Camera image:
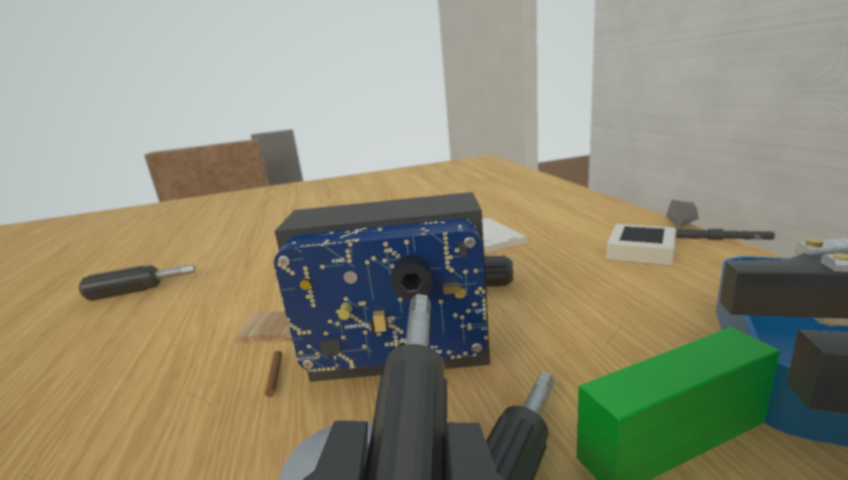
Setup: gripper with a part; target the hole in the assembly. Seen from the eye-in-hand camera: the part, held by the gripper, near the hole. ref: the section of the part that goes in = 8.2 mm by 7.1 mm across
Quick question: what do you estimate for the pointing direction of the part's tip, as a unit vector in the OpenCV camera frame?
[0.05, -0.57, 0.82]

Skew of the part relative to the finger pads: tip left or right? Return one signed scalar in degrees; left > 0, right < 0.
-3

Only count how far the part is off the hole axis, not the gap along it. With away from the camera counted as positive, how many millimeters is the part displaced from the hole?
2.9 mm

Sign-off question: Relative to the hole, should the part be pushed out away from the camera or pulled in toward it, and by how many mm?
In toward the camera, 2.9 mm

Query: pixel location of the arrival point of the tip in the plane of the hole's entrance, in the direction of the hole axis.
(420, 288)

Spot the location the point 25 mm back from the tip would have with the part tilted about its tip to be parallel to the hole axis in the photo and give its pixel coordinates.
(421, 333)

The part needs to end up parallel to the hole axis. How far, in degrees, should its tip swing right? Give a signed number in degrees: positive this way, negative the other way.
-4

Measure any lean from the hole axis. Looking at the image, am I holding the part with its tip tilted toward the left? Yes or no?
No

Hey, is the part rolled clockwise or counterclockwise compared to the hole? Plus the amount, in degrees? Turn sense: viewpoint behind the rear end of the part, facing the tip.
15 degrees clockwise

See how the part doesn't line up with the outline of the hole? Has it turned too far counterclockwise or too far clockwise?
clockwise

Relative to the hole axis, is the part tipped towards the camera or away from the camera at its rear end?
Away

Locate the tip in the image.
(420, 300)

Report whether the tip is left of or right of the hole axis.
Right

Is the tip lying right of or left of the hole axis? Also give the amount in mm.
3.8 mm right

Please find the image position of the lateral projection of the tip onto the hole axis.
(411, 294)

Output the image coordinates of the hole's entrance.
(411, 282)
